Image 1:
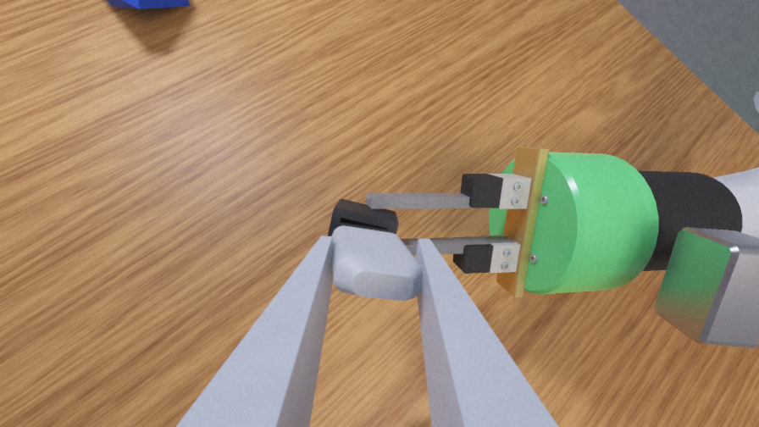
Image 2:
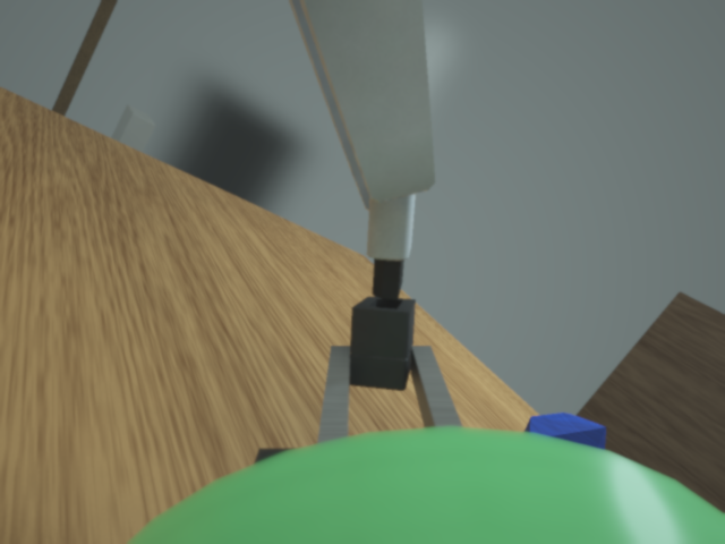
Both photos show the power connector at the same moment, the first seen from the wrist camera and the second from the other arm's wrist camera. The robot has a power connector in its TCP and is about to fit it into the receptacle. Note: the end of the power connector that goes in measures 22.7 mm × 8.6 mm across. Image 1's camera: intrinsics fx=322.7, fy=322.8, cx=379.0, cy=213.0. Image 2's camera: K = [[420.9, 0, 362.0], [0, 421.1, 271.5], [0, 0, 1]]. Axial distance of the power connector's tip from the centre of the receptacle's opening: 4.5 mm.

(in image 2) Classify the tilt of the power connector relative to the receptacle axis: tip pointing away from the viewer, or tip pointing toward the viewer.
Away
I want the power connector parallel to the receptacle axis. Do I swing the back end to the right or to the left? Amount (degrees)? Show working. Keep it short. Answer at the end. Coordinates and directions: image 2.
Tip at (387, 289)
20 mm back along its center line: (391, 230)
If it were straight, that would be at (390, 229)
The difference has a component of 0.9 px to the right
At about 3.07 px/mm, that's 0.9 / 3.07 = 0.3 mm
Its back end leans asin(0.3 / 20) = 1° that way, so its tip points to the left
Answer: Left, 1°
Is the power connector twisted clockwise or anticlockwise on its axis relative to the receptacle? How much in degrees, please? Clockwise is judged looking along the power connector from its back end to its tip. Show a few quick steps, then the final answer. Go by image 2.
Across its tip, its midline runs from (374, 288) to (400, 290)
Matched to the receptacle, that would run from (375, 288) to (400, 291)
So it's rolled about 2° anticlockwise
Answer: Anticlockwise, 2°
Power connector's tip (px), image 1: (362, 234)
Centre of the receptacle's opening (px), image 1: (362, 232)
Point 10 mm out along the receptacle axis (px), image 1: (361, 238)
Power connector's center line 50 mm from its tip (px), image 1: (381, 280)
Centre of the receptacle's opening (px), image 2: (386, 303)
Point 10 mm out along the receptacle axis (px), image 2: (388, 273)
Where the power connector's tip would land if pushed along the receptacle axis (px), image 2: (387, 303)
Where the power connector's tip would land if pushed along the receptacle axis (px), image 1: (362, 231)
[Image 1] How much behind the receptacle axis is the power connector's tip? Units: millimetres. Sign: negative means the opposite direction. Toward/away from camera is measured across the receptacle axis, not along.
-0.1
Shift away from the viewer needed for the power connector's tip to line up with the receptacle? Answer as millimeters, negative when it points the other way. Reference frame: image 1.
0.1
